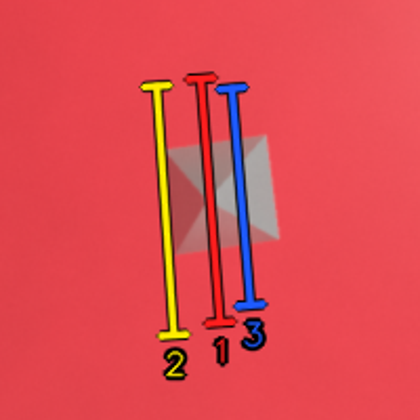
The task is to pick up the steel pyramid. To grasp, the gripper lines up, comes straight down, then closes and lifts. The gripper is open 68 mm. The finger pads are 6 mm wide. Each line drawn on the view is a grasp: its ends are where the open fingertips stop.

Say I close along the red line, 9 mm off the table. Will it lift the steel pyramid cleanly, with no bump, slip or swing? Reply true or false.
false
